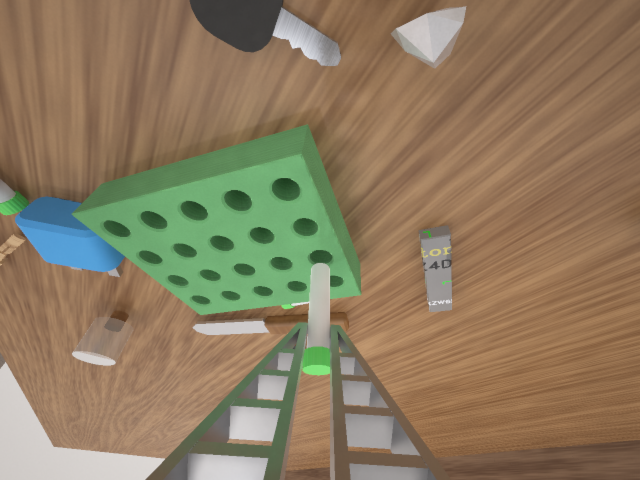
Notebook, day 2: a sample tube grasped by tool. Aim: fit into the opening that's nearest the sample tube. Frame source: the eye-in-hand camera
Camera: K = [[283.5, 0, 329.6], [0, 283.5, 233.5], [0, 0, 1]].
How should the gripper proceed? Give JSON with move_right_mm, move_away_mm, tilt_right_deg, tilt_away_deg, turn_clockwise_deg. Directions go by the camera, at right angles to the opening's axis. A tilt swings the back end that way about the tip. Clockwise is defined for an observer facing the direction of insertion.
{"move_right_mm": -0.3, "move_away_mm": -4.0, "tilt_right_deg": -3, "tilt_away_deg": 0, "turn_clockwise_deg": 0}
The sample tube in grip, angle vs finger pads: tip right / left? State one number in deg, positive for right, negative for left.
-3
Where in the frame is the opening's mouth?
[320, 258]
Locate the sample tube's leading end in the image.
[320, 268]
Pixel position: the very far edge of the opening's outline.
[320, 265]
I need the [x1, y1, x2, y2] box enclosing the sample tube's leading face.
[312, 262, 329, 273]
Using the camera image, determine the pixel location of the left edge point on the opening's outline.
[309, 257]
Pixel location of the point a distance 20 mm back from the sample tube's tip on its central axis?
[319, 303]
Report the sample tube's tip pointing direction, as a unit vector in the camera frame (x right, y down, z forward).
[0.00, -0.72, 0.69]
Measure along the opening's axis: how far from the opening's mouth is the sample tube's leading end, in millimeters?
3 mm
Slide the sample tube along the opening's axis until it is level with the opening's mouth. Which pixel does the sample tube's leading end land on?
[321, 263]
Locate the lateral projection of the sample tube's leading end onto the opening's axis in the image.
[320, 263]
